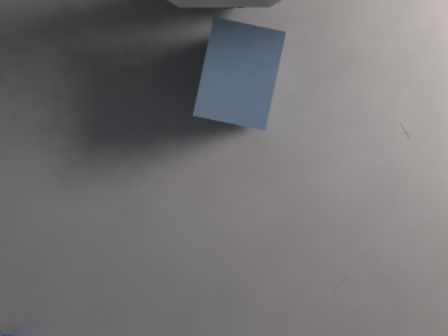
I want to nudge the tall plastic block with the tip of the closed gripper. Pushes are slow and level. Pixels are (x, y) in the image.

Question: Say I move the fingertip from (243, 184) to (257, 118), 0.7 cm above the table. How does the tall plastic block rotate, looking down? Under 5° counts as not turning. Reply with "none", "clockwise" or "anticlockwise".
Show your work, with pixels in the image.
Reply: In the image, it goes mostly up.
The center of mass is at (239, 76).
The push's line passes right of the center of mass.
Pushing up, right of the center of mass, turns it counterclockwise.
Answer: anticlockwise
